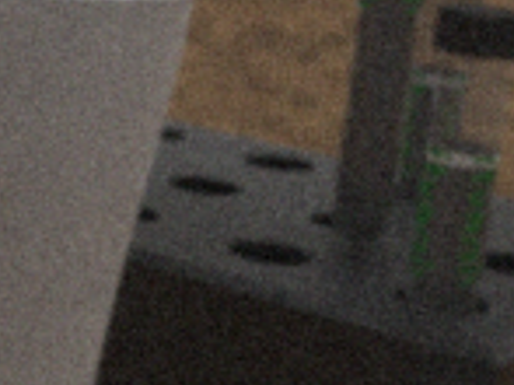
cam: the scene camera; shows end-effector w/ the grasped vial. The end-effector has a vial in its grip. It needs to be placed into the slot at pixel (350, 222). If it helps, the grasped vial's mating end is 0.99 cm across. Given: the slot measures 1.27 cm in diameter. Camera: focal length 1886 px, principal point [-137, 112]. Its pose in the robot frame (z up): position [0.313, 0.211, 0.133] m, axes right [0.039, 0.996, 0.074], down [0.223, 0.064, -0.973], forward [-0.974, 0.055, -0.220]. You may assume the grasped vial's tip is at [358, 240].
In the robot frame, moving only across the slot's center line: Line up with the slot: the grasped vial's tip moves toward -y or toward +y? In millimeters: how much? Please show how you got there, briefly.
Move to the right ≈ -1.6 mm, along [0.32, 0.95, 0.00]
Move further from the camera ≈ 11.1 mm, along [-0.95, 0.32, 0.00]
y: -1.6 × 0.95 + 11.1 × 0.32 = 2.0 mm
Final answer: +y, 2.0 mm

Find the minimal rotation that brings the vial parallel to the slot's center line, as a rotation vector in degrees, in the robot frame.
[0, 0, 0]

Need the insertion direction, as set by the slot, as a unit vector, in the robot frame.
[0.00, 0.00, -1.00]

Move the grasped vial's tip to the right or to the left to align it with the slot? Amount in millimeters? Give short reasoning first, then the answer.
Tip at [358, 240], slot at [350, 222]
Gap along the axis ≈ 0.2 mm
Pushed straight in, it lands at [358, 240]
Its miss has a component of 10.0 px to the right
Scale that way ≈ 6.39 px/mm
Offset = 10.0 / 6.39 = 1.6 mm
Final answer: Left, 1.6 mm

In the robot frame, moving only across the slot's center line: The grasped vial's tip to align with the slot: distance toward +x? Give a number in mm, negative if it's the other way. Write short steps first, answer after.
Move to the right ≈ -1.6 mm, along [0.32, 0.95, 0.00]
Move further from the camera ≈ 11.1 mm, along [-0.95, 0.32, 0.00]
x: -1.6 × 0.32 + 11.1 × -0.95 = -11.1 mm
Final answer: -11.1

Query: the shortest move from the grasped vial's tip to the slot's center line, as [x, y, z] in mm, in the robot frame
[-11.0, 2.0, 0.0]

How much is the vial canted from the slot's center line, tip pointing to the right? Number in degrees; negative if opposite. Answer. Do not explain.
0

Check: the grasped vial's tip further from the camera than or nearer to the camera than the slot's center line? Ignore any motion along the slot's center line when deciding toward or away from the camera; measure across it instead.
Nearer

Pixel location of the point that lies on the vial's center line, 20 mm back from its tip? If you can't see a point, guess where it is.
[375, 117]

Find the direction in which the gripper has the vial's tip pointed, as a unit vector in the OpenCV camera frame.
[-0.07, 0.97, 0.22]

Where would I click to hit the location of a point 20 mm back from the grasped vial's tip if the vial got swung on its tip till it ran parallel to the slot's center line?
[375, 117]

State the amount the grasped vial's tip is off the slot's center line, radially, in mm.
11.2 mm
